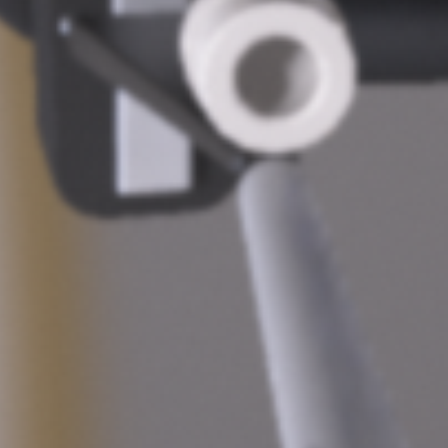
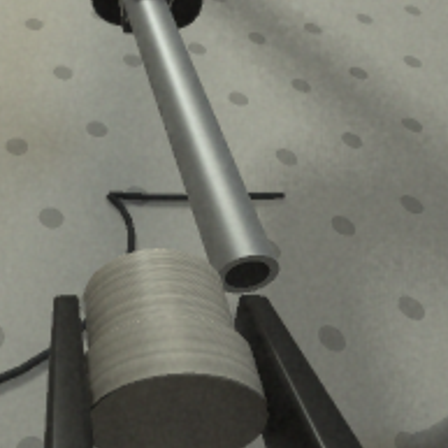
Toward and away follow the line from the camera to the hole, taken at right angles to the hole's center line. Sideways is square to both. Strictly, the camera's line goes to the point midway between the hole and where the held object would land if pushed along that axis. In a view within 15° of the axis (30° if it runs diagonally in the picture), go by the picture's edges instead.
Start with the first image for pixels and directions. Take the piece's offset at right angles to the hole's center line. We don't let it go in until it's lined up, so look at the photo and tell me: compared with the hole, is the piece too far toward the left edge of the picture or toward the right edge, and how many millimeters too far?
Toward the left edge, 7.4 mm
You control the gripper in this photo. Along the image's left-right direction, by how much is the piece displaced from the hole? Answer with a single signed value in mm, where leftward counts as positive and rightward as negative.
+7.4 mm
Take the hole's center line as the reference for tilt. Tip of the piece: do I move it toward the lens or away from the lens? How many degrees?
Toward the lens, 5°
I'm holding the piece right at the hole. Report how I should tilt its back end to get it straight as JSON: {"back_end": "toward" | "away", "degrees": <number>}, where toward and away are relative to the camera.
{"back_end": "away", "degrees": 5}
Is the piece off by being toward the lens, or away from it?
Away from the lens, 16.3 mm.
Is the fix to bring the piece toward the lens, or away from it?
Toward the lens, 16.3 mm.
